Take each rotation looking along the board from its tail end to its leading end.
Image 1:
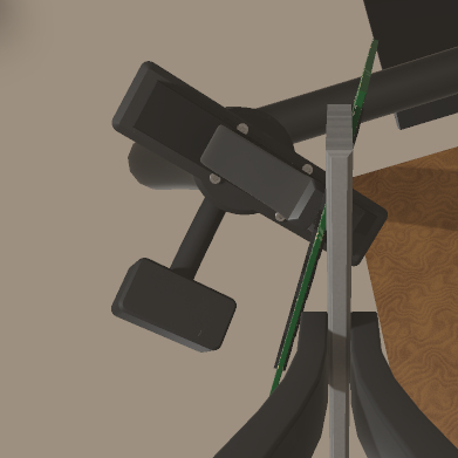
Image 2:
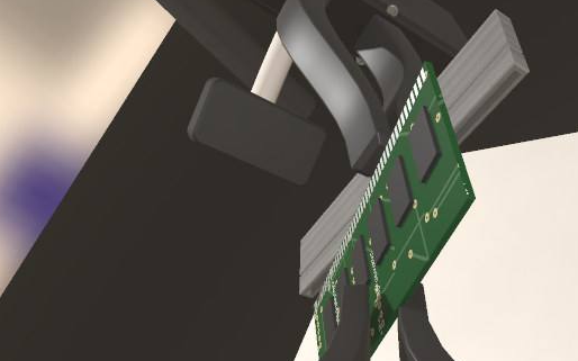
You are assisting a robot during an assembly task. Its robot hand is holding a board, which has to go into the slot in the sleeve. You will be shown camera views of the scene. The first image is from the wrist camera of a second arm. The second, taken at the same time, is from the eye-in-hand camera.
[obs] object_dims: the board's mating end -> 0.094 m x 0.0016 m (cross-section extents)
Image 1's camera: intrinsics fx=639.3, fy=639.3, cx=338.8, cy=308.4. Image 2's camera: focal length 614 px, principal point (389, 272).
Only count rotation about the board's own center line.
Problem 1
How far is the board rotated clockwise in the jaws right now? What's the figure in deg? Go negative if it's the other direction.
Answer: 21
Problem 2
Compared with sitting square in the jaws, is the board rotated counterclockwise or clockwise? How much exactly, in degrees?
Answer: clockwise, 21°
